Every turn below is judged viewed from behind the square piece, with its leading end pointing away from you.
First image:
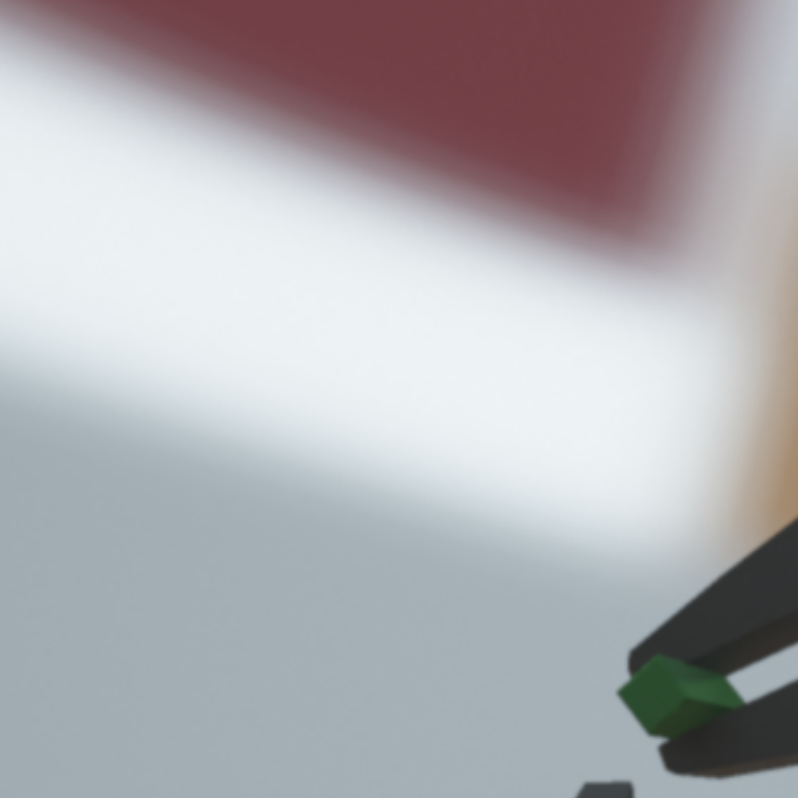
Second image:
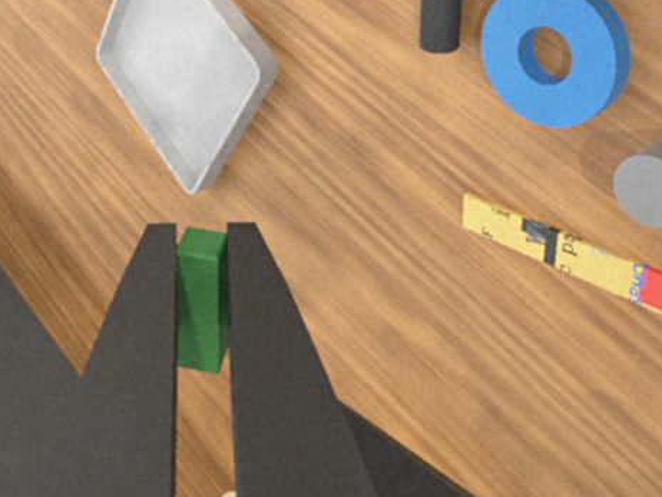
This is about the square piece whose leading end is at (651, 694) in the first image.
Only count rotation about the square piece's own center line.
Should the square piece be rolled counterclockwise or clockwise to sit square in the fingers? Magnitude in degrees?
Counterclockwise, 17°
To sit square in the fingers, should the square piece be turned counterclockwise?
Yes
